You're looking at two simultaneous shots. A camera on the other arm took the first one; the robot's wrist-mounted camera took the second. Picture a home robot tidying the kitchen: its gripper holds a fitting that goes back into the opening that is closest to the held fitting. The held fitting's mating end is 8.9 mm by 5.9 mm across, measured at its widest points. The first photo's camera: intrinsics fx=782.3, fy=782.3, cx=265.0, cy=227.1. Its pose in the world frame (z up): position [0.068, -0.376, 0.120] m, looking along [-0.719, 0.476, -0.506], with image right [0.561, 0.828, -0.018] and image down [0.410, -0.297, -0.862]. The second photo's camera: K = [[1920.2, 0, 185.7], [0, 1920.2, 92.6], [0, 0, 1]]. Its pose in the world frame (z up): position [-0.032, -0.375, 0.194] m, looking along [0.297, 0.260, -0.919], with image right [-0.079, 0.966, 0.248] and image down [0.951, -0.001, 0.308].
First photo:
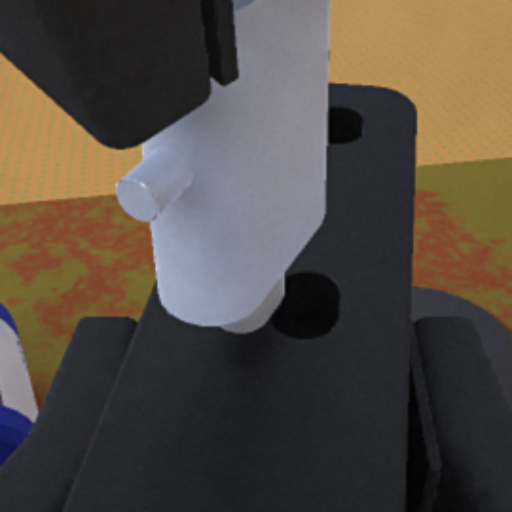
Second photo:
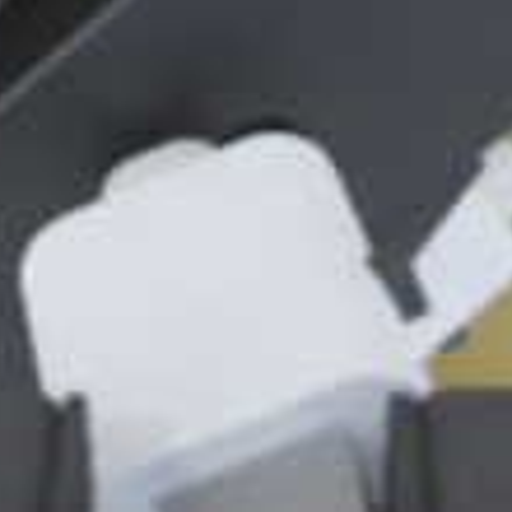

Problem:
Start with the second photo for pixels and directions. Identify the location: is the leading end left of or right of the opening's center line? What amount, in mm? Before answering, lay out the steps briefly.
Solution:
Leading end at [165, 185], opening at [247, 179]
Gap along the axis ≈ 2.8 mm
Pushed straight in, it lands at [159, 166]
Its miss has a component of 79.1 px left
Scale that way ≈ 14.11 px/mm
Offset = 79.1 / 14.11 = 5.6 mm
Answer: Left, 5.6 mm

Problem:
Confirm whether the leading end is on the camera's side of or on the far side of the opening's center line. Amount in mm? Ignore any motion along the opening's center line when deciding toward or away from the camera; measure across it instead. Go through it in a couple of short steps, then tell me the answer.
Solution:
The second photo: leading end at [165, 185], opening at [247, 179]
The first photo: leading end at [248, 303], opening at [305, 302]
Let g be the gap along the axis, d the offset away from the second photo's camera, and s the offset to the right in the second photo
s ≈ -5.6 mm
In the second photo it looks -1.7 mm out along the axis: 0.5 g + 0.87 d + 0.04 s = -1.7
In the first photo it looks -0.3 mm out along the axis: 0.71 g - 0.34 d + 0.61 s = -0.3
Solving: g = 2.8 mm, d = -3.3 mm
Answer: Camera's side, 3.3 mm

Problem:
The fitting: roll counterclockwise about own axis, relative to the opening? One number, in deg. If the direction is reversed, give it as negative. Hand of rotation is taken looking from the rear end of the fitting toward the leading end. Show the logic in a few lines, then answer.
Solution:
Across its leading end, its midline runs from [109, 208] to [220, 161]
Matched to the opening, that would run from [119, 222] to [210, 147]
So it's rolled about 19° clockwise
Answer: -19
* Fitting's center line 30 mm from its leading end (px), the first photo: [238, 22]
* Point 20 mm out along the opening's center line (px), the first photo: [309, 142]
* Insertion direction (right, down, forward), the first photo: [0.01, 0.78, 0.63]
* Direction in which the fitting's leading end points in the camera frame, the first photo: [0.01, 0.78, 0.63]
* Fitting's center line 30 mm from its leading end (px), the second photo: [245, 439]
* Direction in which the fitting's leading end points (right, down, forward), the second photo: [-0.16, -0.42, 0.89]
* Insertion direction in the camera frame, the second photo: [-0.16, -0.42, 0.89]
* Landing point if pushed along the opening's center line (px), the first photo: [249, 323]
